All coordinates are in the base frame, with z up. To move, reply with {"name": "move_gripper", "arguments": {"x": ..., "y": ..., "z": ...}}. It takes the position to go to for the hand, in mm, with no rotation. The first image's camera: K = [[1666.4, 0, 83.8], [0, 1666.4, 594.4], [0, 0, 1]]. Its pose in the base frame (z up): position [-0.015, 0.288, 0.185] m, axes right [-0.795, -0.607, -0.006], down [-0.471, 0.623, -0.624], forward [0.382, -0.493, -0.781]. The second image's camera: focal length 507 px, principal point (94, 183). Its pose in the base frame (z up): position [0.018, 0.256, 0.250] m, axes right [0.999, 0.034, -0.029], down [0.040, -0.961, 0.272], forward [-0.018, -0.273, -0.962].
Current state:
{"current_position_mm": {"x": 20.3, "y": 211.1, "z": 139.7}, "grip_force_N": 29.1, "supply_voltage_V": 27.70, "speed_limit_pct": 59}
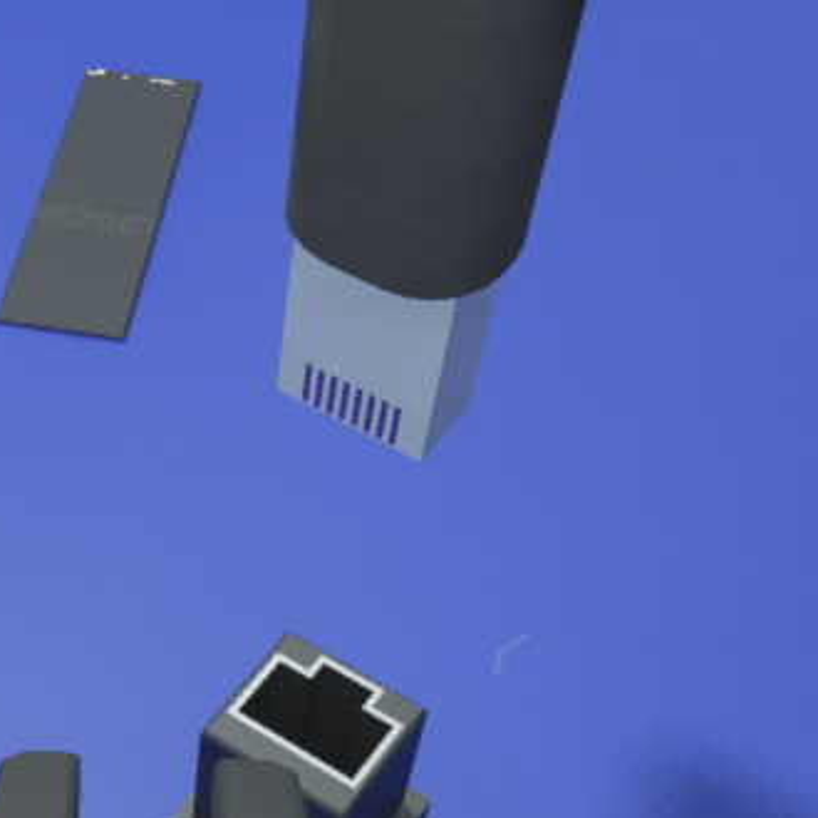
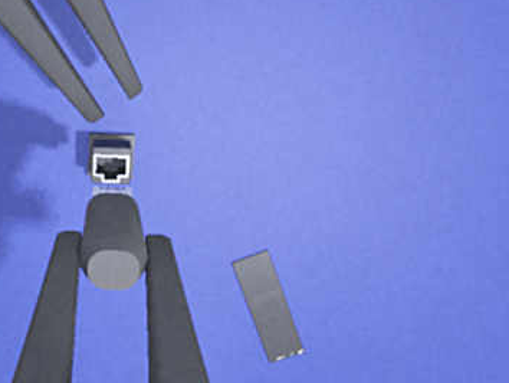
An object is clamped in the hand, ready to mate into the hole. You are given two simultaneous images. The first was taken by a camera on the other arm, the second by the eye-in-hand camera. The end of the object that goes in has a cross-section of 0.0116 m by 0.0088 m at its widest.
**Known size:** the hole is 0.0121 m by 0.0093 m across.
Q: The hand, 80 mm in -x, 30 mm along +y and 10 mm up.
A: {"name": "move_gripper", "arguments": {"x": -59.7, "y": 241.1, "z": 149.7}}
